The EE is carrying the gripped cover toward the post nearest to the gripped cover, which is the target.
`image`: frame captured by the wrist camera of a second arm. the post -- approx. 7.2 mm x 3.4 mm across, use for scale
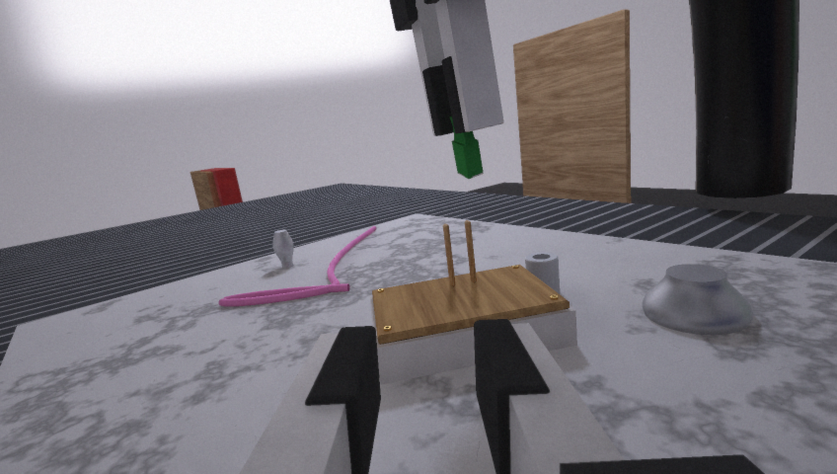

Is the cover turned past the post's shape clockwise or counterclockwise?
counterclockwise

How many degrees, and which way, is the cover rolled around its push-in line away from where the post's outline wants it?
12° counterclockwise.

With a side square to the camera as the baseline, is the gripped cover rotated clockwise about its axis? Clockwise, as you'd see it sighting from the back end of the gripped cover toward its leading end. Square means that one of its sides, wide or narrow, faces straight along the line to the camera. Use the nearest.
No

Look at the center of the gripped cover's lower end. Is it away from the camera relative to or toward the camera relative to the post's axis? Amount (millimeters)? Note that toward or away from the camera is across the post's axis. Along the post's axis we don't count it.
Unclear from this view: probably between 1.0 mm toward and 11.0 mm away. I'd look again from closer, or from another side.

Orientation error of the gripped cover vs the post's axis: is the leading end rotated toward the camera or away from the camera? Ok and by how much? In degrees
Away, 15°

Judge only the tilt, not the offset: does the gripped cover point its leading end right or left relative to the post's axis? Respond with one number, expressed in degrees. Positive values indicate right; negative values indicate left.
4

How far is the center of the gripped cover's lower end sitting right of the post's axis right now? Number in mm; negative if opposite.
4.4

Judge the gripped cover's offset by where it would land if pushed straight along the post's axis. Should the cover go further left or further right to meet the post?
left

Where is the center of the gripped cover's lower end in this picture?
[470, 173]

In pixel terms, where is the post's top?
[467, 221]

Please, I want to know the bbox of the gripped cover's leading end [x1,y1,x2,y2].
[457, 168, 484, 179]

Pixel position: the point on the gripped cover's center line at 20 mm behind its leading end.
[464, 140]

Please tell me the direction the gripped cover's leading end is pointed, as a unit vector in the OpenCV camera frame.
[0.22, 0.86, 0.47]

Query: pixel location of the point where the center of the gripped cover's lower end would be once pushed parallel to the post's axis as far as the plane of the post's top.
[475, 219]

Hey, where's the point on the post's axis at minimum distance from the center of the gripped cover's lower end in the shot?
[462, 174]

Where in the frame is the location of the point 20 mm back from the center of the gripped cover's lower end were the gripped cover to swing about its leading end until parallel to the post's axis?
[466, 138]
